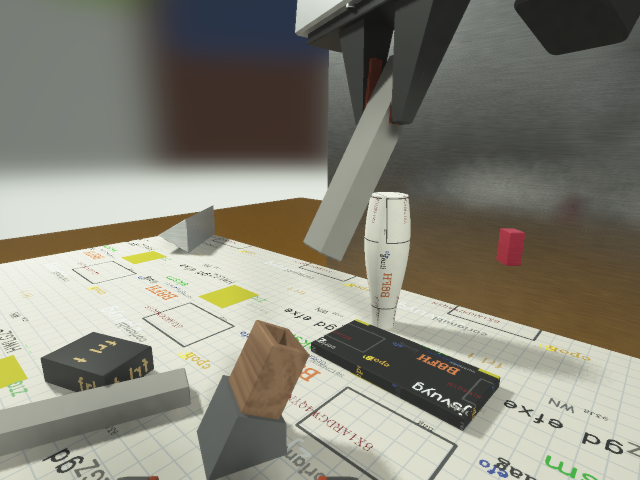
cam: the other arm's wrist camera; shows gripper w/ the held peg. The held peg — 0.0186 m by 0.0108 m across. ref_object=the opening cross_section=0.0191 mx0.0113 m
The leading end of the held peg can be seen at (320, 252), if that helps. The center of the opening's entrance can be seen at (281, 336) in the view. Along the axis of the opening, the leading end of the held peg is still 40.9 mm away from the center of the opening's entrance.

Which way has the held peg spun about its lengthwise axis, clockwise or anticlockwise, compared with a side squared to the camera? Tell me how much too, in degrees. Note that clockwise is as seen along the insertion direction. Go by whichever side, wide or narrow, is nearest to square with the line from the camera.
29° anticlockwise
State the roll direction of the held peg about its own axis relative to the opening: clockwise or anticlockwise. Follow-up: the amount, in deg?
0°
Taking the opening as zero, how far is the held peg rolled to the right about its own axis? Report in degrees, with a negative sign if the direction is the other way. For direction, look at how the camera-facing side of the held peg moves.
0
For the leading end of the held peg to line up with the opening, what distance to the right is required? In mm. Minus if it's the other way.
0.2
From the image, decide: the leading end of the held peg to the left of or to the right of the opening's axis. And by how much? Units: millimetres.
0.2 mm left
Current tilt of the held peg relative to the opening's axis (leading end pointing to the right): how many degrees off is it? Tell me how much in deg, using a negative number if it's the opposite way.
0
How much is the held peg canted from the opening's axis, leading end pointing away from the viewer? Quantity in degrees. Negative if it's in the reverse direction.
0
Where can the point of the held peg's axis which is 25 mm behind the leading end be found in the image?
(345, 200)
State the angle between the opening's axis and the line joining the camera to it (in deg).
73
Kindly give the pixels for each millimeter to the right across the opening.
2.3
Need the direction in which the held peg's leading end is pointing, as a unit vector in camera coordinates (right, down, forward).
[-0.42, 0.91, 0.03]
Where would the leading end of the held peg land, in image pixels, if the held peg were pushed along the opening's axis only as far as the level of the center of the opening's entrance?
(281, 336)
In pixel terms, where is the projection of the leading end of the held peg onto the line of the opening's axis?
(321, 252)
